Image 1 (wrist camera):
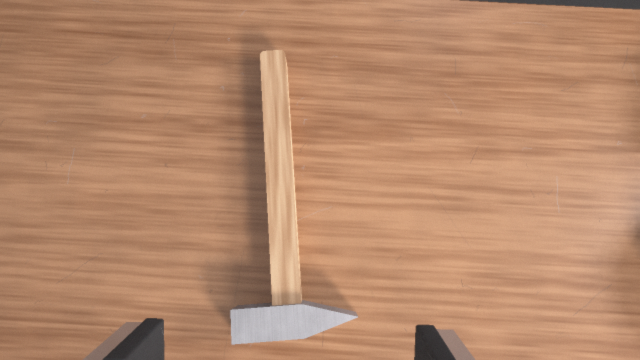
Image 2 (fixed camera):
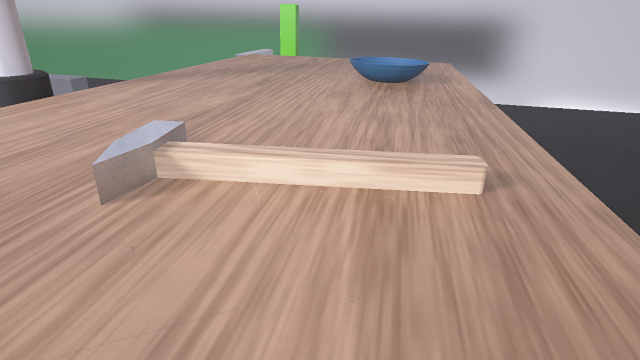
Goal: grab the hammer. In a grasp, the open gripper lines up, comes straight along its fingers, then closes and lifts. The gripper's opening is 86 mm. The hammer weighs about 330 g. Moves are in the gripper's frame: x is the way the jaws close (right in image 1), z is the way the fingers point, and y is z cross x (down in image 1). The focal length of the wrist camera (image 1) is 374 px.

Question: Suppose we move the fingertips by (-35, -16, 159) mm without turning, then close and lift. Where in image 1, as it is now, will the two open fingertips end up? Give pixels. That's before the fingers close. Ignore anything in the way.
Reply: (206, 221) and (318, 224)

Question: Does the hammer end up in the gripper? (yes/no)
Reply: yes

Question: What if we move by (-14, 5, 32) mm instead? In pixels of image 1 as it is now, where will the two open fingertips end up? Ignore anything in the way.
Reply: (165, 324) and (363, 329)

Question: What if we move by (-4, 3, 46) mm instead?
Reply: (198, 307) and (381, 311)

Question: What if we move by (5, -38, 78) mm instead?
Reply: (233, 211) and (390, 215)
